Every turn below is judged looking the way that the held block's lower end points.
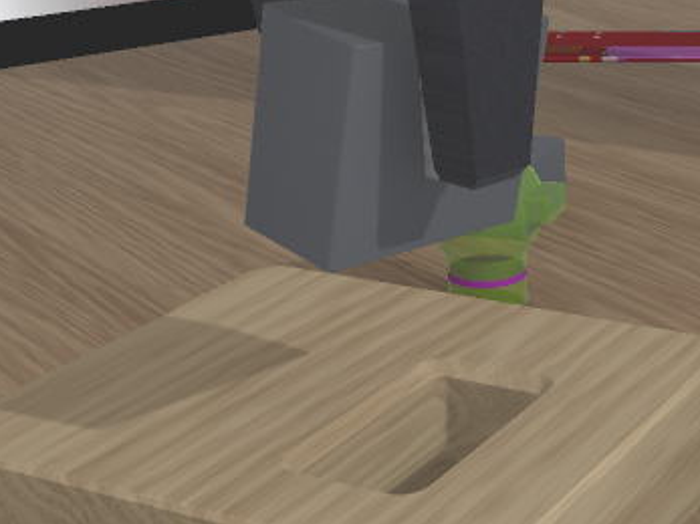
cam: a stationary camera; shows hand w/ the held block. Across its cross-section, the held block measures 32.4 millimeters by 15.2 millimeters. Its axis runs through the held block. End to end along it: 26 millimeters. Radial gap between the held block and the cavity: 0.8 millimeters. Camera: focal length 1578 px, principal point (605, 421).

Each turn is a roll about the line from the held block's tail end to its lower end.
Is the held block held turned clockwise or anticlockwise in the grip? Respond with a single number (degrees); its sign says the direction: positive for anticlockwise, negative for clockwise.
6.1
